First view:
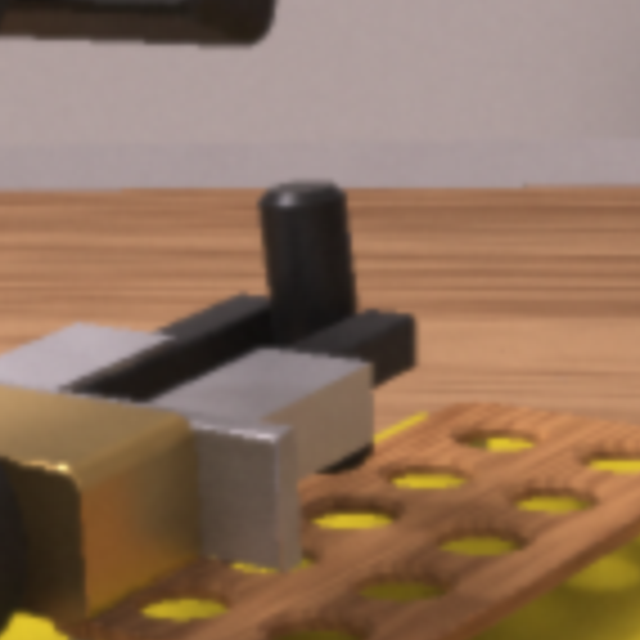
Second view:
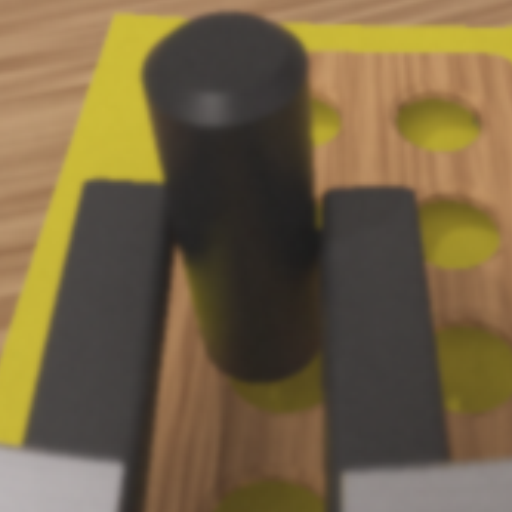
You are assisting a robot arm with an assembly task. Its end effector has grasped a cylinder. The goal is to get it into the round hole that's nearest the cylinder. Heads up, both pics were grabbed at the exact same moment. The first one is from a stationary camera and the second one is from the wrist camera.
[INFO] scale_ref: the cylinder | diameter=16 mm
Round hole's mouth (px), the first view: (352, 510)
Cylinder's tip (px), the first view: (331, 465)
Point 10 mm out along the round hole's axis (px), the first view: (350, 459)
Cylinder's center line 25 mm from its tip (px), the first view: (316, 335)
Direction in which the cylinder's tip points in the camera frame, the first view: [0.14, 0.98, 0.15]
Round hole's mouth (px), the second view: (284, 359)
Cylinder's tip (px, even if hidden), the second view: (263, 340)
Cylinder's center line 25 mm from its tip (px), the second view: (247, 233)
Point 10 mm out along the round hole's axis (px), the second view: (285, 325)
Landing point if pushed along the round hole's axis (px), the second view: (263, 370)
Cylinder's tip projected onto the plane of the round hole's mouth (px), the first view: (333, 511)
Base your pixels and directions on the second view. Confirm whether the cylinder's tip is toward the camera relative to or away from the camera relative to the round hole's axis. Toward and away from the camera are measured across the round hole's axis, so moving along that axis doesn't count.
Toward
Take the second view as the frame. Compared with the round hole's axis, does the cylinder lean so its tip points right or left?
Right
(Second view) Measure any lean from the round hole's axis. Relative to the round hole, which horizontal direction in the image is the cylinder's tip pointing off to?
Right
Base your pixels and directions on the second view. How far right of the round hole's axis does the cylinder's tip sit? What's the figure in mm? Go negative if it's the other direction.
-3
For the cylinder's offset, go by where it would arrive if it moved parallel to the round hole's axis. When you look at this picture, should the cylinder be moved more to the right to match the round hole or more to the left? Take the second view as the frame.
right
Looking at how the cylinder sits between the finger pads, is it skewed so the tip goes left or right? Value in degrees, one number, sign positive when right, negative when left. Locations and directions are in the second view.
4
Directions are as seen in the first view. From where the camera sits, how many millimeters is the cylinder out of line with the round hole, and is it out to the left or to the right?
4 mm, to the left
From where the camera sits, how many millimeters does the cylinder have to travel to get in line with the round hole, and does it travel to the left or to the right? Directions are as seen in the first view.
4 mm, to the right
